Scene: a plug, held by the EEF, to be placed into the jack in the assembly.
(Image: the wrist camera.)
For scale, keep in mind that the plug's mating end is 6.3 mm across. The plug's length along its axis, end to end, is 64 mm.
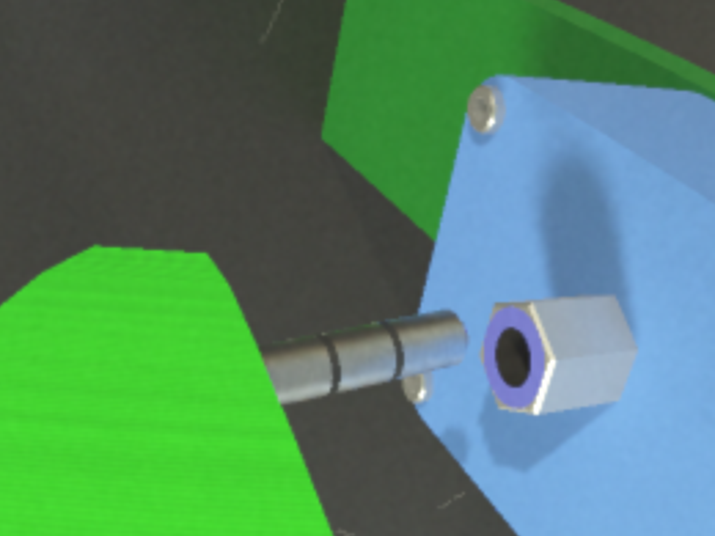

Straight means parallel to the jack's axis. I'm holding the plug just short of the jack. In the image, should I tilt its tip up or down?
Down

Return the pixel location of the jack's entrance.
(513, 357)

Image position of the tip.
(456, 335)

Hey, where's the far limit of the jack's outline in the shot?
(495, 359)

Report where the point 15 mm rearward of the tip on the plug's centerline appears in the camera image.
(338, 361)

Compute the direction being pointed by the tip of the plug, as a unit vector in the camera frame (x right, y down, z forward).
[0.88, -0.14, 0.45]

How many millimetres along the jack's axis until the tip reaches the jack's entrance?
7.4 mm

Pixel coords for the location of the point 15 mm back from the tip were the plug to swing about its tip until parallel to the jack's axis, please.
(335, 346)

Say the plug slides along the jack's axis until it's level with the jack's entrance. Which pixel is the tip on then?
(510, 330)

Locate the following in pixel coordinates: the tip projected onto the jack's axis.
(459, 363)

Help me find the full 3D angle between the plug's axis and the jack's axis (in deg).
5.8
